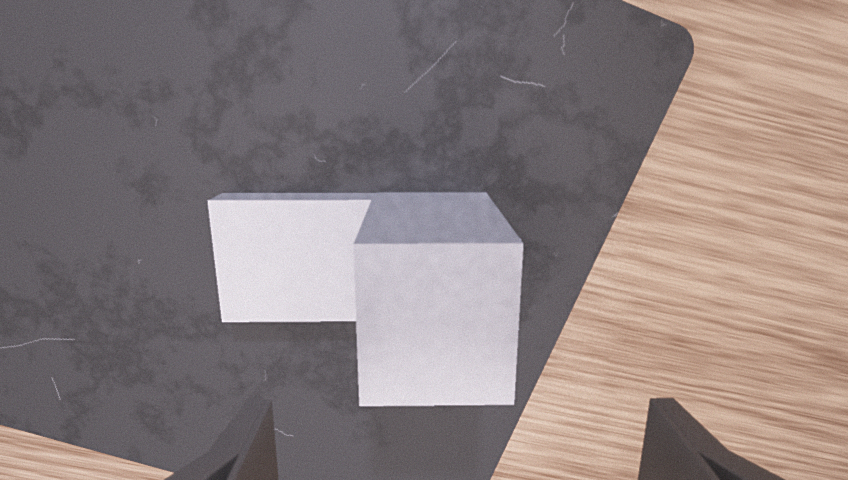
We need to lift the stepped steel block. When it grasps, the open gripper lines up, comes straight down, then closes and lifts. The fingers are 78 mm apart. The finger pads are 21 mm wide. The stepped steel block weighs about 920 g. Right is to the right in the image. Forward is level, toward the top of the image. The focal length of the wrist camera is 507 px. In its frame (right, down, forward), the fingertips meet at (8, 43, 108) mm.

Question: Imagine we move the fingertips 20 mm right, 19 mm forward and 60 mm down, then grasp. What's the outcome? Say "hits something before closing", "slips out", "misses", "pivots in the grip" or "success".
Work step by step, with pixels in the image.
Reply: Open fingertips: (385, 265) and (629, 265)
Their height above the table: 15 mm
Way in: a finger hits the stepped steel block at (371, 366).
Answer: hits something before closing

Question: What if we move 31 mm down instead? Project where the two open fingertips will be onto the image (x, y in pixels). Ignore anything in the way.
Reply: (306, 366) and (593, 366)

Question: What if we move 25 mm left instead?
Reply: (158, 443) and (528, 442)
